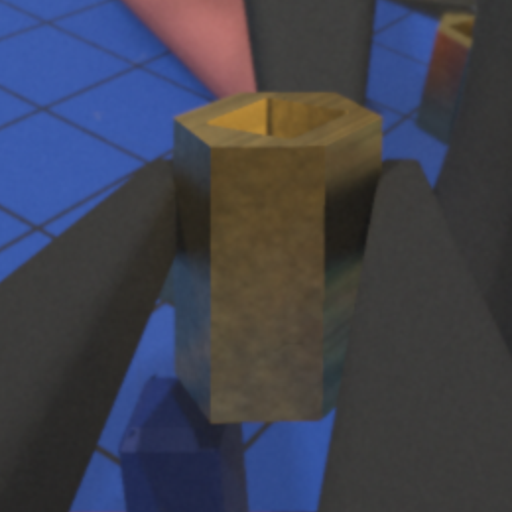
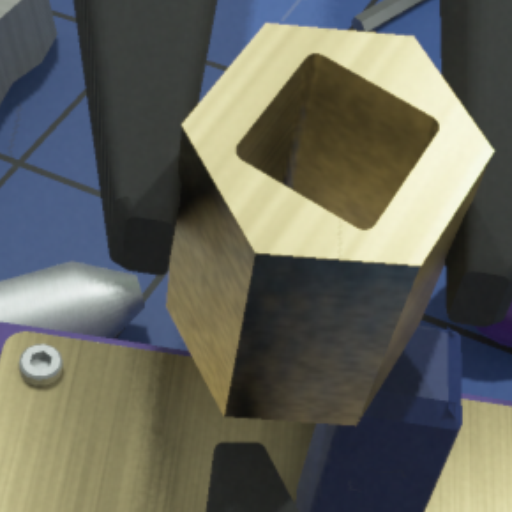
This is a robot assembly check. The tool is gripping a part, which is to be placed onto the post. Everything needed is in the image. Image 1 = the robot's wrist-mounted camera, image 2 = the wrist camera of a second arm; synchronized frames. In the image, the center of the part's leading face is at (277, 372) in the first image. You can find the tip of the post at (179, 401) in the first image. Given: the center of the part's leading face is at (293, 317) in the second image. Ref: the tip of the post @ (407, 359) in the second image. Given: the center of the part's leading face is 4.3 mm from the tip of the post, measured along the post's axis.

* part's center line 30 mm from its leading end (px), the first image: (278, 145)
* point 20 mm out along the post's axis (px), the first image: (166, 269)
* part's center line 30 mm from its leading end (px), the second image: (333, 161)
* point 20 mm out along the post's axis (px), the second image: (451, 236)
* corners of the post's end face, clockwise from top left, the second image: (360, 312), (455, 327), (456, 409), (356, 394)
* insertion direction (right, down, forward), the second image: [-0.16, 0.71, 0.68]
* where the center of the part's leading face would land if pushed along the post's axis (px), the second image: (286, 342)
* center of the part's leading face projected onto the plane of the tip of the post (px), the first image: (279, 399)
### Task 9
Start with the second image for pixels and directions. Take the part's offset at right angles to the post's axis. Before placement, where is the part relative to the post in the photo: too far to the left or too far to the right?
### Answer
It's too far to the left.
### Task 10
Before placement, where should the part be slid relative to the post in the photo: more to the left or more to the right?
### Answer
It should be slid more to the right.
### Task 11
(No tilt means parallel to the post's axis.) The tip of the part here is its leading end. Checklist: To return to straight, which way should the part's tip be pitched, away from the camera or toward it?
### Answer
The tip should be pitched 12° toward the camera.
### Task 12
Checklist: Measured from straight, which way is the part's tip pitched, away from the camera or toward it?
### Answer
The tip is pitched 12° away from the camera.
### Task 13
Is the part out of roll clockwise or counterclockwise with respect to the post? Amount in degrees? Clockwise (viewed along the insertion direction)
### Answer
clockwise, 26°
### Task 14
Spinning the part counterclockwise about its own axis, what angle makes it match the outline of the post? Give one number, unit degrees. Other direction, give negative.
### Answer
26
